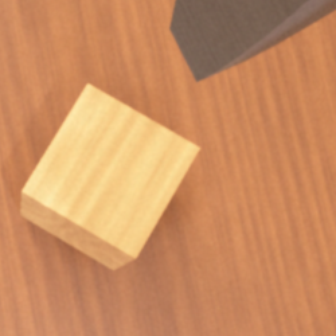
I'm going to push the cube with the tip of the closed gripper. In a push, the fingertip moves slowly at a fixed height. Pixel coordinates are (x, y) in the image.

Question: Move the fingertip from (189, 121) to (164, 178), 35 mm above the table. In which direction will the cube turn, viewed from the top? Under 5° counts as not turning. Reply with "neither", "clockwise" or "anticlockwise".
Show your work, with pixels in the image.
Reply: In the image, it goes mostly down.
The center of mass is at (101, 184).
The push's line passes right of the center of mass.
Pushing down, right of the center of mass, turns it clockwise.
Answer: clockwise
